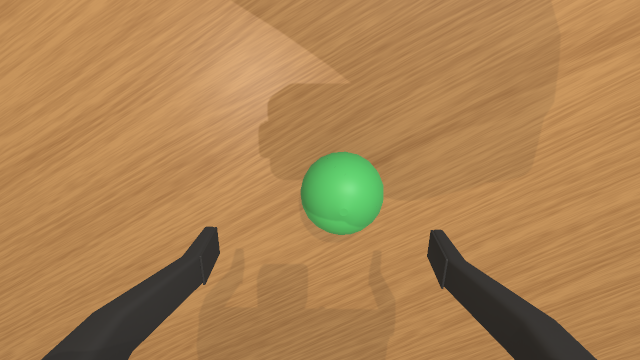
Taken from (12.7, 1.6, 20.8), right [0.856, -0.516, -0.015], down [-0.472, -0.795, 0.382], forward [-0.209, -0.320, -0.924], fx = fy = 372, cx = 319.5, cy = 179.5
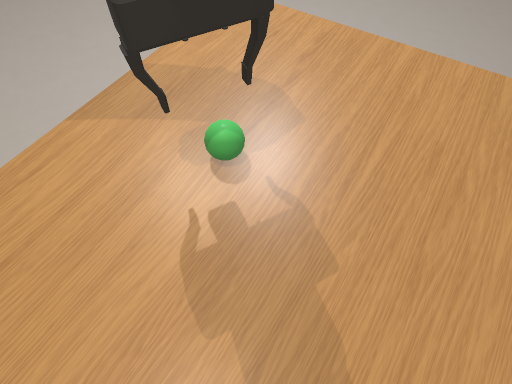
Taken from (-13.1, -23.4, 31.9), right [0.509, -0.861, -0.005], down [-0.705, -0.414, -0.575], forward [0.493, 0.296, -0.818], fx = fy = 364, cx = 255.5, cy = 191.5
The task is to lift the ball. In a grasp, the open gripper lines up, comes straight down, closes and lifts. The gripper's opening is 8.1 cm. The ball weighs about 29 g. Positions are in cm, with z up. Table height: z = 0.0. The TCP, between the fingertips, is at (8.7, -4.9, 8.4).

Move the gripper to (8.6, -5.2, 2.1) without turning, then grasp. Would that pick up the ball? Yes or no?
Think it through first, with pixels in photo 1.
Open fingertips: (252, 181) and (400, 183)
Their height above the table: 2.1 cm
Way in: clear.
The fingers overlap it by 2.4 cm from their tips.
Width at the pads: 4.4 cm
Once gripped, the pads press on it head-on.
Weight: about 29 g
Center of mass: (341, 193), 0.6 cm horizontally from the middle of where it's gripped
The pads can hold that.
Answer: Yes
